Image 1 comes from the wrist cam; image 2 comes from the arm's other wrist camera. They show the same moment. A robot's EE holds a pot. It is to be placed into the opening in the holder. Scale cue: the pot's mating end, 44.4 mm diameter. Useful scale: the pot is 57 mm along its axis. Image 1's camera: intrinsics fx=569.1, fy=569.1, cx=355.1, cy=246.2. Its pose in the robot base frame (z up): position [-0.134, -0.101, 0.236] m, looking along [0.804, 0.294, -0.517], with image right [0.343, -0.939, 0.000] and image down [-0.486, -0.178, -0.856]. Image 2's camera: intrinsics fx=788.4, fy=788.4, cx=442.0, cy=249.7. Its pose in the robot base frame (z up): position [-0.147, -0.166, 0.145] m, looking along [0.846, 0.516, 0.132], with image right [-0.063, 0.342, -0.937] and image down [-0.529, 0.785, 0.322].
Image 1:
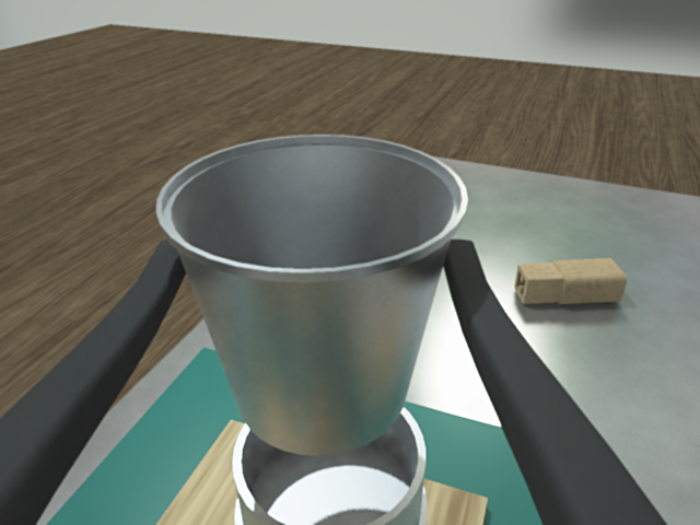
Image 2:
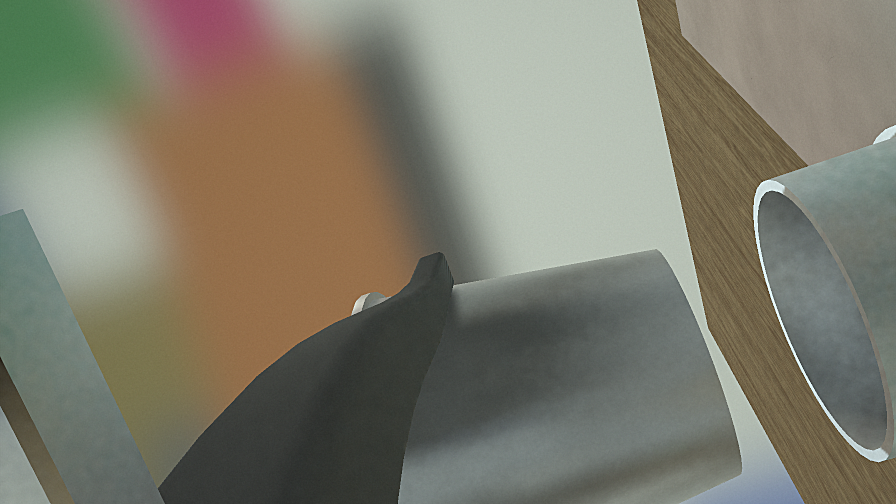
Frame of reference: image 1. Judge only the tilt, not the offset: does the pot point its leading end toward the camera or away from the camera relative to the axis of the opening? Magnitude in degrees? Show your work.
If it were straight, the pot would be seen about 45° from end-on
It's seen about 45° from end-on
Its tail end leans 45 - 45 = 0°
So: 0°
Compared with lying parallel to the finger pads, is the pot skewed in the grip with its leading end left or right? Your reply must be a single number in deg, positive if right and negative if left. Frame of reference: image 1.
0
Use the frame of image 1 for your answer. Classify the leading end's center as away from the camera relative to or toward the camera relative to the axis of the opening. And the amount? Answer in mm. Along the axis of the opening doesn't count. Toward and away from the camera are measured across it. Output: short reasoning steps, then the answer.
Image 1: leading end at [322, 385], opening at [330, 448]
Image 2: leading end at [694, 358], opening at [814, 317]
Let g be the gap along the axis, d the offset away from image 1's camera, and s the offset to the right in image 1
s ≈ -1.5 mm
In image 1 it looks 15.8 mm out along the axis: 0.63 g + 0.77 d + 0.01 s = 15.8
In image 2 it looks 22.5 mm out along the axis: 0.97 g + 0.24 d - 0.09 s = 22.5
Solving: g = 22.5 mm, d = 2.1 mm
So: Away, 2.1 mm
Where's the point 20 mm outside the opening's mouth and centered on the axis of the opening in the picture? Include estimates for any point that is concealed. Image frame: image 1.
[328, 397]
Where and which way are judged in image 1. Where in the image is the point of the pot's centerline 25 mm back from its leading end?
[319, 309]
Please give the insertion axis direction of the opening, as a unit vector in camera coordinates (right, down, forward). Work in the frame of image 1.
[0.00, 0.86, 0.52]
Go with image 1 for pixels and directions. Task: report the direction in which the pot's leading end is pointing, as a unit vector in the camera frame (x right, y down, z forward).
[0.00, 0.85, 0.52]
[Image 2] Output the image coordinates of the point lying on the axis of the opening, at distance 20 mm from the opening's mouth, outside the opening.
[707, 350]
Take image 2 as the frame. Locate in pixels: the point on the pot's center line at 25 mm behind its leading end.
[568, 398]
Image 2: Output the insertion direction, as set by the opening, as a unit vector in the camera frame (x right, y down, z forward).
[0.94, -0.32, -0.13]
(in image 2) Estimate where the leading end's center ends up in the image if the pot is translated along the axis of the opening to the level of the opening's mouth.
[812, 322]
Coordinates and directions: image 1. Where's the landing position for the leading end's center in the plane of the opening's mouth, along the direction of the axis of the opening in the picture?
[324, 443]
